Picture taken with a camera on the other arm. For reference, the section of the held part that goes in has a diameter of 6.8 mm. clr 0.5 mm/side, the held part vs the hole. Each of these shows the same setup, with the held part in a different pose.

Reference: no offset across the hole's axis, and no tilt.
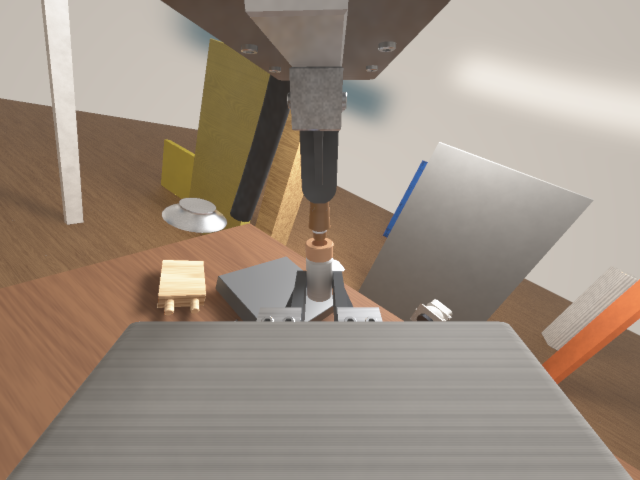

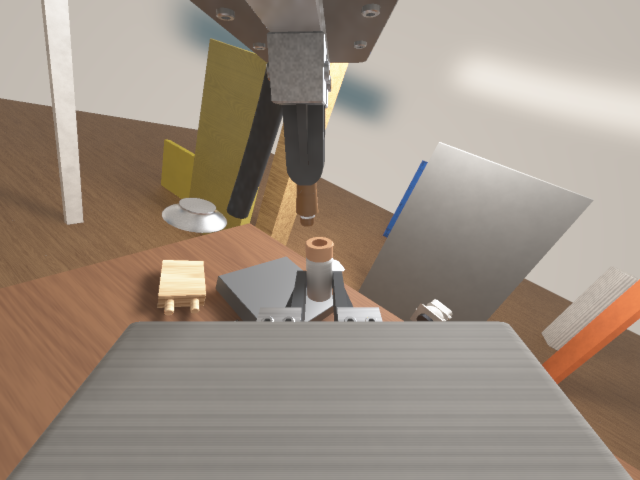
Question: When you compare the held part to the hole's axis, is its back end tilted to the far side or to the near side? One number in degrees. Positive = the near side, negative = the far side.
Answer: 0.0
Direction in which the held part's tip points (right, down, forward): [0.00, 0.90, 0.44]
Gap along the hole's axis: 10 mm

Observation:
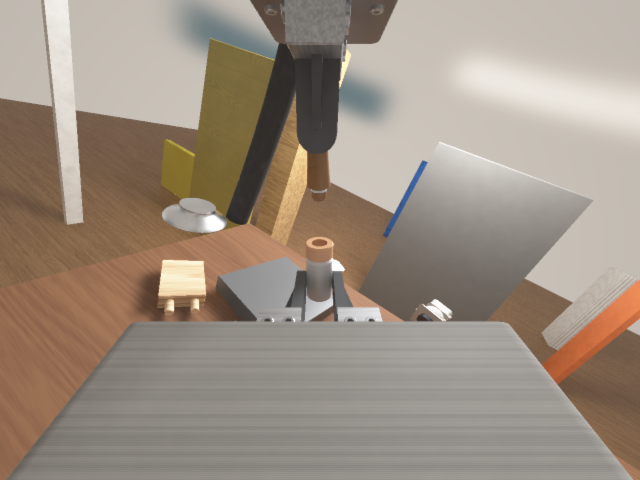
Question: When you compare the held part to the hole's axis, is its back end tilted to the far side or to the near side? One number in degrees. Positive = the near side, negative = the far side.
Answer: 5.5
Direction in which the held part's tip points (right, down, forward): [0.03, 0.85, 0.52]
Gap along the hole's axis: 22 mm

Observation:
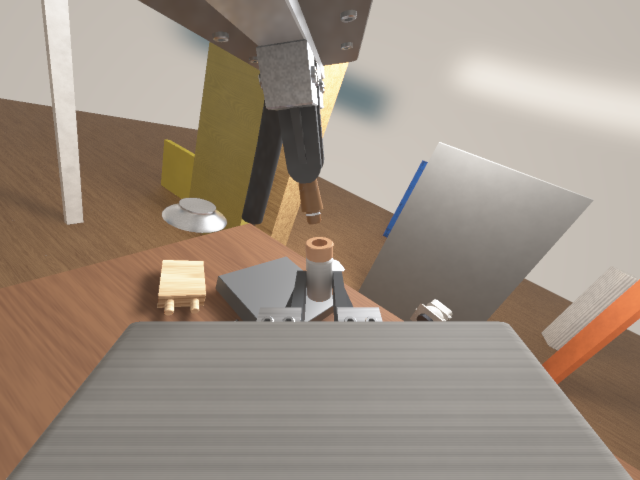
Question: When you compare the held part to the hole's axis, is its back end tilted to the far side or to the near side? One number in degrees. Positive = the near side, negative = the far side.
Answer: -13.5
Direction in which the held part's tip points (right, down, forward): [0.16, 0.96, 0.21]
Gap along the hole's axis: 10 mm

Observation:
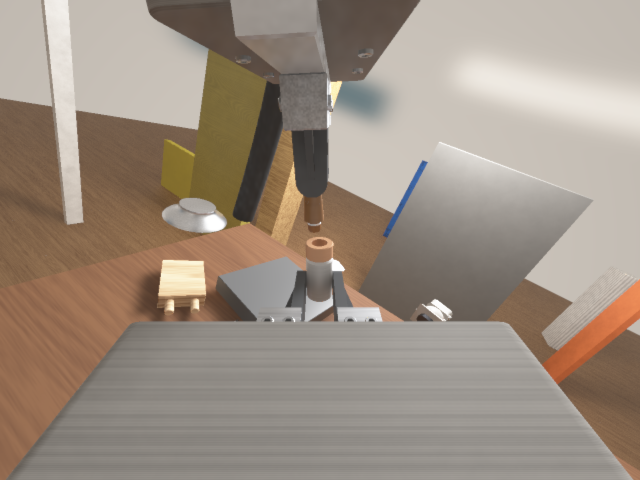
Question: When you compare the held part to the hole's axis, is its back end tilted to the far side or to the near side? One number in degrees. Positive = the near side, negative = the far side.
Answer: -0.1
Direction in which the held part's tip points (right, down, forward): [0.03, 0.90, 0.43]
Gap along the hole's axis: 2 mm

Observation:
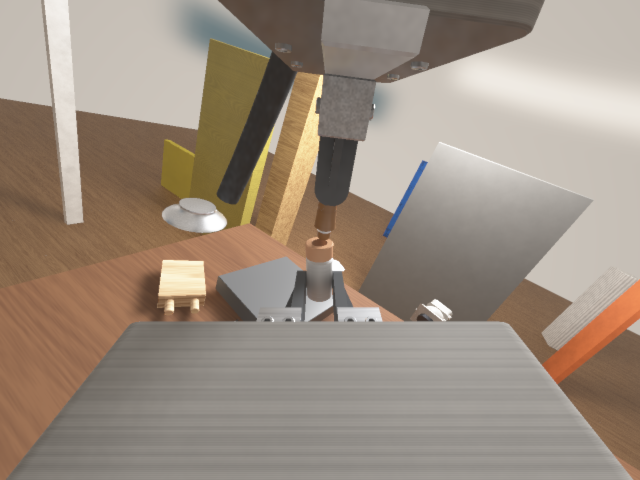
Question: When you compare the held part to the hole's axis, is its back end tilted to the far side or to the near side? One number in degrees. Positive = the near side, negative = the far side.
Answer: 2.9
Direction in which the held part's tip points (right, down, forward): [-0.11, 0.87, 0.48]
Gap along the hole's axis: 1 mm
